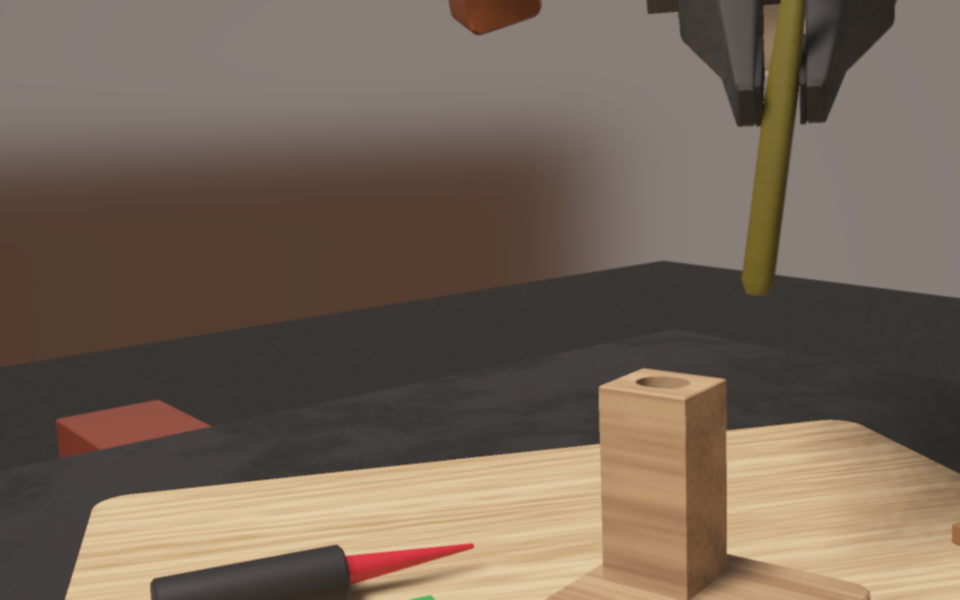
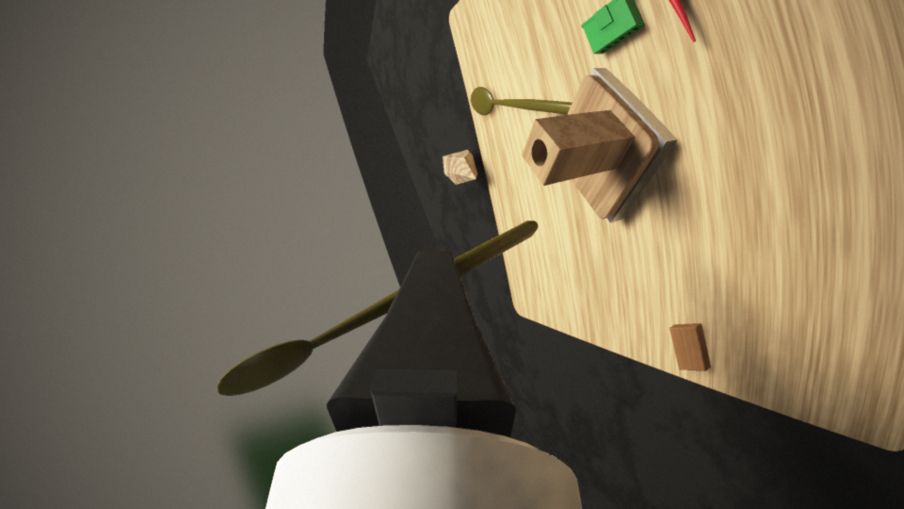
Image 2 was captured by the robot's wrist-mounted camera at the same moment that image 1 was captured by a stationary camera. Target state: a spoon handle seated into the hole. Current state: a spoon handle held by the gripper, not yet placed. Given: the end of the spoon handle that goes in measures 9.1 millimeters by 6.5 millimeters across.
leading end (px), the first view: (756, 294)
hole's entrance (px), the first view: (662, 382)
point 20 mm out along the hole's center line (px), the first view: (661, 308)
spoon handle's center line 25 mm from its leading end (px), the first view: (767, 205)
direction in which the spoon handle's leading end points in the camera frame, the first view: [-0.11, 0.99, 0.08]
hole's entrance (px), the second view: (539, 152)
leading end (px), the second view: (535, 225)
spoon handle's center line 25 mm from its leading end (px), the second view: (492, 248)
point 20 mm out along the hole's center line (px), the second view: (505, 159)
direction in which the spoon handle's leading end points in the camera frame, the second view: [0.83, -0.43, 0.36]
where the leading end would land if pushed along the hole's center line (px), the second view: (566, 216)
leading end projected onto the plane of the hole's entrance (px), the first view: (755, 362)
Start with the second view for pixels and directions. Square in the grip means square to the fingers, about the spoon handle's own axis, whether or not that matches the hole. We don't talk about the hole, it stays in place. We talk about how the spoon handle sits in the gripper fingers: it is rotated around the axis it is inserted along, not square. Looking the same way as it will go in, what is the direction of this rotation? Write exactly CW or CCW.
CW
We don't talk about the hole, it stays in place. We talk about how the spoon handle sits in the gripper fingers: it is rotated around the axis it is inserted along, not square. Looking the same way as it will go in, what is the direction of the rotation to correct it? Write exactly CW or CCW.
CCW
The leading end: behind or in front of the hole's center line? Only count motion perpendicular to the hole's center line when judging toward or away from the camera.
in front
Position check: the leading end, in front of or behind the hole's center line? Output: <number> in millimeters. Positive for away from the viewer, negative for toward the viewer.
-9
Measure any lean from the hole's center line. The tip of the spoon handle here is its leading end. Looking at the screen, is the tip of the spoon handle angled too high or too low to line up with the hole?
Too high
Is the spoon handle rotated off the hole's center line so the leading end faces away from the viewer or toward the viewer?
away
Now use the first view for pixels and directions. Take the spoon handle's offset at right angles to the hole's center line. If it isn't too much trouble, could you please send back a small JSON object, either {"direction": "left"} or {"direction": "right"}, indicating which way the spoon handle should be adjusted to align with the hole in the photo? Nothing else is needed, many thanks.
{"direction": "left"}
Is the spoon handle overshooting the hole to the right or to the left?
right
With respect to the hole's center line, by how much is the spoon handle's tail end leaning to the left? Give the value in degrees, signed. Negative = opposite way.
-7
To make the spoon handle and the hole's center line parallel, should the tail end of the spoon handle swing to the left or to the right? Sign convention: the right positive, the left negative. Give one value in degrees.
-7
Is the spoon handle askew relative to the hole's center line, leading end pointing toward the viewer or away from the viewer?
toward
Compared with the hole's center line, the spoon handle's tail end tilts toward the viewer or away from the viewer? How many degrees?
7° away
